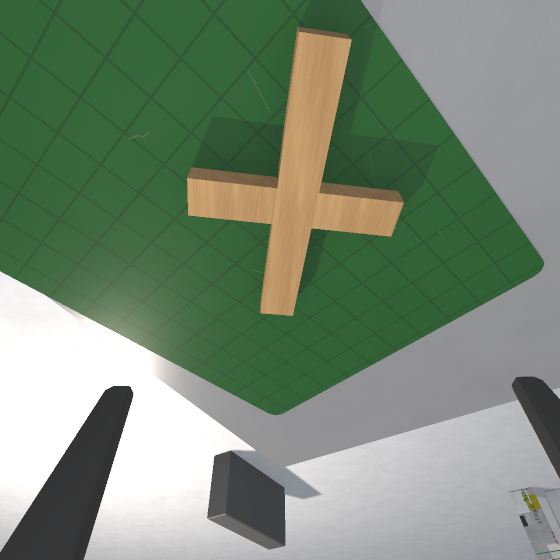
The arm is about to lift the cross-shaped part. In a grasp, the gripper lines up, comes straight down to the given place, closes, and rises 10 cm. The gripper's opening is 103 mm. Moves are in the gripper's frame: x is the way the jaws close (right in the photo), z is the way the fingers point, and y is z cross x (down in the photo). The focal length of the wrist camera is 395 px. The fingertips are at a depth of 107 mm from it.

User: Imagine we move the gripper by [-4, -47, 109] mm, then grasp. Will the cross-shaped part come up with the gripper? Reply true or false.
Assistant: true

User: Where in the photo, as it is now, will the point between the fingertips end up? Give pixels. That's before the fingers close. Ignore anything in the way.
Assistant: [293, 86]

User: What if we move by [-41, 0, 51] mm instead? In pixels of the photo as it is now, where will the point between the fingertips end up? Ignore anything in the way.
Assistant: [198, 270]

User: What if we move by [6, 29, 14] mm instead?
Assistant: [332, 400]
